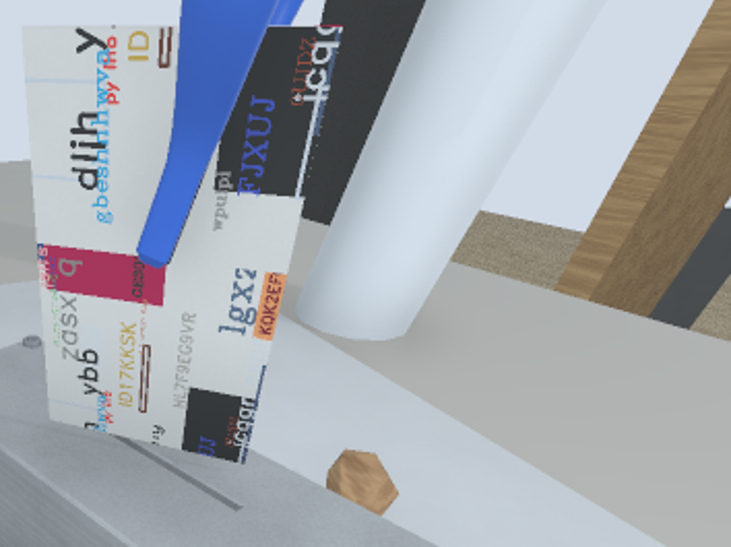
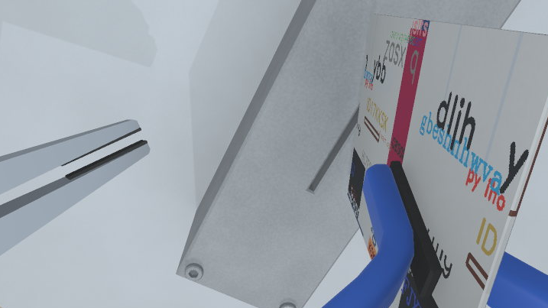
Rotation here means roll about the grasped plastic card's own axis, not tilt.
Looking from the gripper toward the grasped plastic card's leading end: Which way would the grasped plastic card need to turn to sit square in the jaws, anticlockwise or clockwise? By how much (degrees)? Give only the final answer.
Anticlockwise, 2 degrees
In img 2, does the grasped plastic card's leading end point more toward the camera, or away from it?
Away
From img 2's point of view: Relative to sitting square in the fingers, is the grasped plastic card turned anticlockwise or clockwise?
Clockwise
